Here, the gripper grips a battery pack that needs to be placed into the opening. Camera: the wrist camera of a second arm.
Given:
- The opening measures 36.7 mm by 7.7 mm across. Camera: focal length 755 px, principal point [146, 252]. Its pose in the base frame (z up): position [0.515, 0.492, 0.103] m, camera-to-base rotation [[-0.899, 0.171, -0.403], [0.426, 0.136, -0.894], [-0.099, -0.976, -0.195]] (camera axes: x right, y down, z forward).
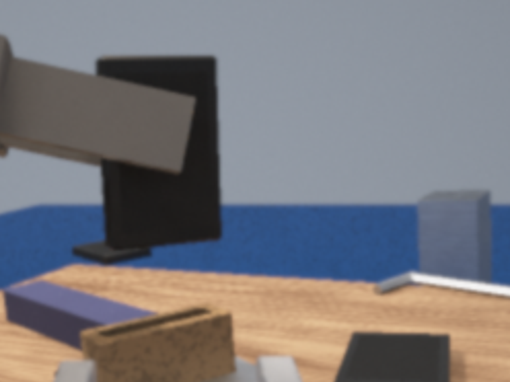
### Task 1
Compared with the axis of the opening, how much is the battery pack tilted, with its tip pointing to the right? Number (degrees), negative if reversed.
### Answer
-3
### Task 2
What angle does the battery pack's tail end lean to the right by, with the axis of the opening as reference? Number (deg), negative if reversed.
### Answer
3
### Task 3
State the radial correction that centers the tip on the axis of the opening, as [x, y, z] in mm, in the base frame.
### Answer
[5.0, -0.3, 0.0]
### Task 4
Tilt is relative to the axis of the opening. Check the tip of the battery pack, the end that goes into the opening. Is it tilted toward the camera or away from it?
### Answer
Toward the camera
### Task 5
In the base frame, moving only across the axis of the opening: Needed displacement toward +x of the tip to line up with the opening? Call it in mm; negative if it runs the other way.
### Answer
5.0
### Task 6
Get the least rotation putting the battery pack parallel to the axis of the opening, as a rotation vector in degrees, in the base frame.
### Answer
[-1, 4, 0]
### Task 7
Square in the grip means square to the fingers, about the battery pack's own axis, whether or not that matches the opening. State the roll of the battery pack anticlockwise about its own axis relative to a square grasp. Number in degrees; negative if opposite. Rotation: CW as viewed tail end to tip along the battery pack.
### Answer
15
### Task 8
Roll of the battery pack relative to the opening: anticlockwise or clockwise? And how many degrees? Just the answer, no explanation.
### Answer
4 degrees clockwise
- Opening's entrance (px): [156, 321]
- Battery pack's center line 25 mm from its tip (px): [161, 161]
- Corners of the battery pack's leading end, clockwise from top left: [108, 249], [211, 238], [218, 240], [113, 251]
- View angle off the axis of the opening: 73 degrees
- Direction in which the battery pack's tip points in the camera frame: [0.05, 0.99, 0.15]
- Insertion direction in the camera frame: [0.10, 0.98, 0.20]
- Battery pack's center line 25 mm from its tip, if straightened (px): [156, 161]
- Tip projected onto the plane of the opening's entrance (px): [171, 318]
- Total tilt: 4 degrees
